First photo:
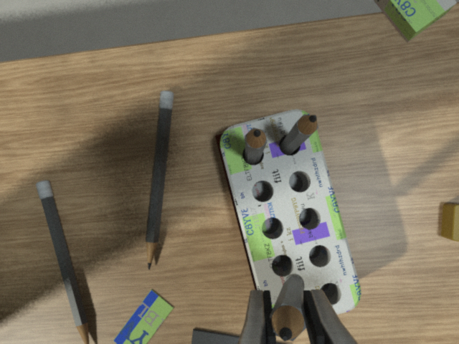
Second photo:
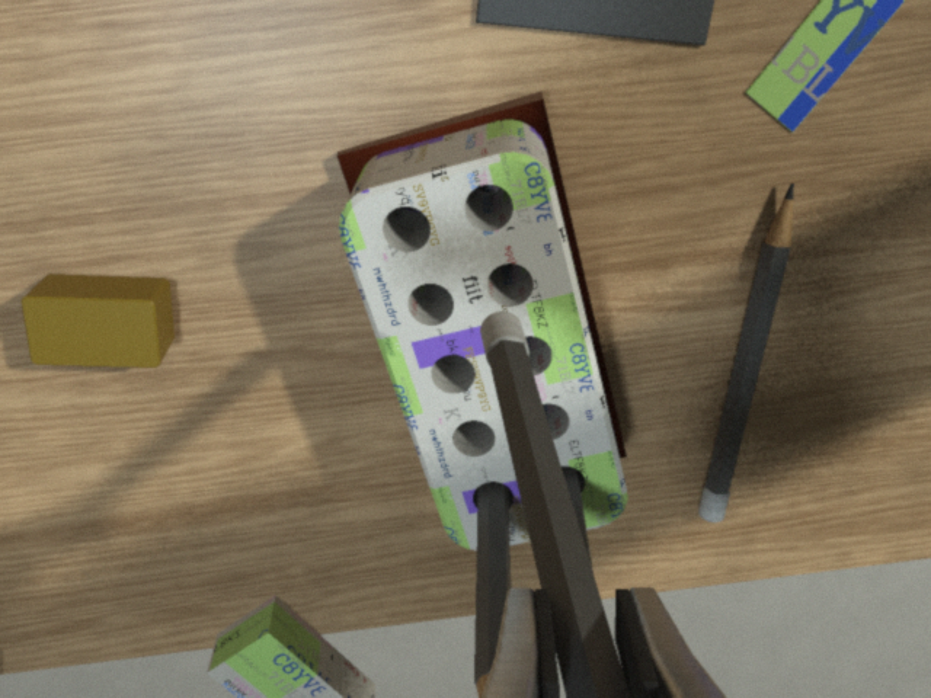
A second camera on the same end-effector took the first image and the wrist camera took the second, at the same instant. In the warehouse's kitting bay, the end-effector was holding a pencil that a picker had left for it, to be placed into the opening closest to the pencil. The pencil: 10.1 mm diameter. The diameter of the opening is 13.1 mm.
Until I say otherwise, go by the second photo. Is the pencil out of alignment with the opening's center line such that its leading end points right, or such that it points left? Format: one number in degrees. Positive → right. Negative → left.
-7
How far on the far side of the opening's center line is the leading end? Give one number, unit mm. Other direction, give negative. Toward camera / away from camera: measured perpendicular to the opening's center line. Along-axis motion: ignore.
-3.7
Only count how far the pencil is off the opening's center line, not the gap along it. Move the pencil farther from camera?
Yes
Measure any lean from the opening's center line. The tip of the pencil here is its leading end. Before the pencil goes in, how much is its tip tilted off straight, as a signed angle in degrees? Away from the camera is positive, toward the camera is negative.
-6°
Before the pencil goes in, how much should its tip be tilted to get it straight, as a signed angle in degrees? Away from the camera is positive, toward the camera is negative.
+6°
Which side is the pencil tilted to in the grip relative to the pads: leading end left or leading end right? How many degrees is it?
left, 7 degrees
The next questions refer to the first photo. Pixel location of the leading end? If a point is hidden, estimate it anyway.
(294, 283)
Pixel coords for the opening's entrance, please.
(282, 265)
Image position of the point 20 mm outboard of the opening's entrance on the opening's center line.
(285, 271)
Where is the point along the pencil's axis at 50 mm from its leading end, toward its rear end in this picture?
(292, 294)
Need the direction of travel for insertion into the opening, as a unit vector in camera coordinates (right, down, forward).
[0.04, 0.05, 1.00]
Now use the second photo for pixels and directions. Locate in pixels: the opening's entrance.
(510, 285)
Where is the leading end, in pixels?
(500, 327)
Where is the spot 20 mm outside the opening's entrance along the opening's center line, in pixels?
(511, 314)
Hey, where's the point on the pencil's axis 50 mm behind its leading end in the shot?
(535, 459)
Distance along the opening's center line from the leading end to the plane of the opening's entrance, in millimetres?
34.9 mm
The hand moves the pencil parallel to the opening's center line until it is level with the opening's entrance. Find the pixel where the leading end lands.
(499, 273)
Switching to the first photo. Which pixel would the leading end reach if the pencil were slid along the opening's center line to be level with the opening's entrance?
(287, 271)
